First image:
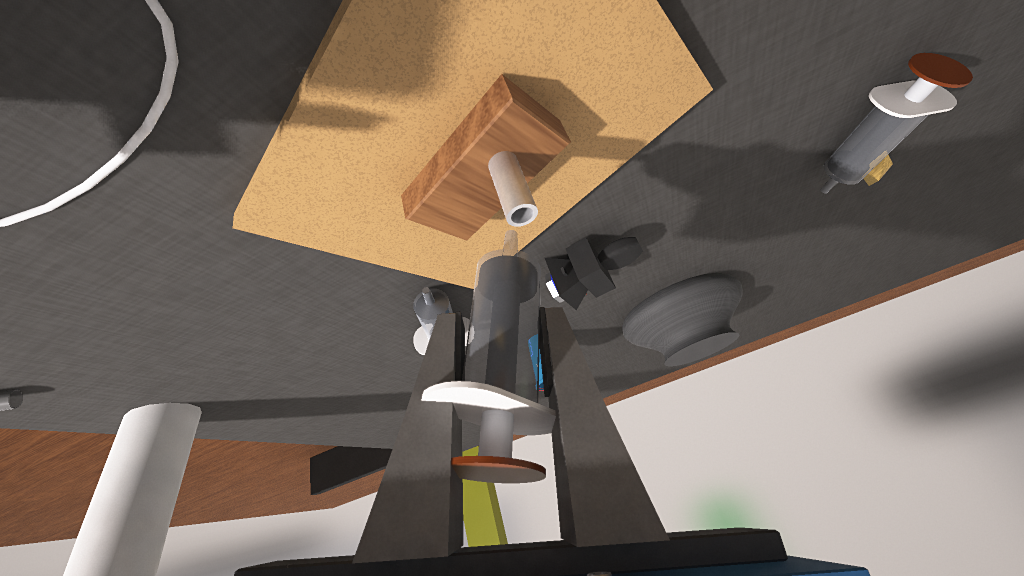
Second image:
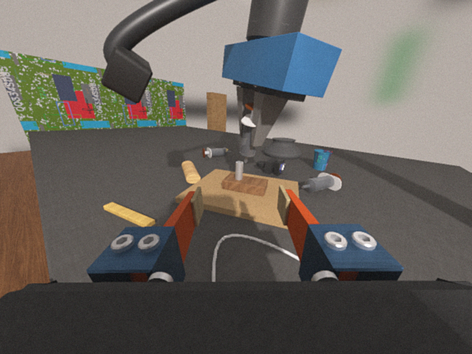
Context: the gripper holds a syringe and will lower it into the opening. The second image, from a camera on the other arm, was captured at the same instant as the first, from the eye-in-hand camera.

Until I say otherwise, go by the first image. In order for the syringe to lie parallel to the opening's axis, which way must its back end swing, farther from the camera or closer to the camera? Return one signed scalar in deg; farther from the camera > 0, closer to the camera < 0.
8
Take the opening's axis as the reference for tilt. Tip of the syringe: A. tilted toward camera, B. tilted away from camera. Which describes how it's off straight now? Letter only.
B
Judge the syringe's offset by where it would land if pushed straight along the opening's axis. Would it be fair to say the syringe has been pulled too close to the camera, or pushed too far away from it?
pushed
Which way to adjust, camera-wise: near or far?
Near.
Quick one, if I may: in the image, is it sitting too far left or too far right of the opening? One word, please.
left
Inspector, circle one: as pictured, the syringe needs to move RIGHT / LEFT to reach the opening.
Right
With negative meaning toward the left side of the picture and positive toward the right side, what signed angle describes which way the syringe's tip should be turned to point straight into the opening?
-17°
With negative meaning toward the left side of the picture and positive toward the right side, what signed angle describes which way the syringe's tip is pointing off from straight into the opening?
+17°
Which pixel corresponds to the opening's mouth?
(522, 215)
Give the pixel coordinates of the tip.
(511, 233)
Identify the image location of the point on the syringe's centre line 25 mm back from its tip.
(507, 290)
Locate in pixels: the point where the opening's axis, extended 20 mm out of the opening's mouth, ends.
(539, 260)
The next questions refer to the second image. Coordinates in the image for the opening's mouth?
(239, 162)
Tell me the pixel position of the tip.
(245, 162)
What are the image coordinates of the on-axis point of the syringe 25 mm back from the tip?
(248, 147)
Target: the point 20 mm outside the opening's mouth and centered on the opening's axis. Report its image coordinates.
(240, 149)
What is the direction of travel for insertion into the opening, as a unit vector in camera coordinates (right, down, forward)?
[-0.04, 0.93, 0.37]
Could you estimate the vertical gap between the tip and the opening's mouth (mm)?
0.8
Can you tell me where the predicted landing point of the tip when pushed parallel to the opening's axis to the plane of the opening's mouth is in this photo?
(245, 162)
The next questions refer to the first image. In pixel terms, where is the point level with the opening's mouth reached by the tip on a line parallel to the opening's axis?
(510, 232)
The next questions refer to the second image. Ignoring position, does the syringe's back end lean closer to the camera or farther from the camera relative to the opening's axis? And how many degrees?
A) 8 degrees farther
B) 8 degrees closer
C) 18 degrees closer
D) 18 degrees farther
C
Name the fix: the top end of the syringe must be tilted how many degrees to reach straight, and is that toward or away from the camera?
18 degrees away from the camera
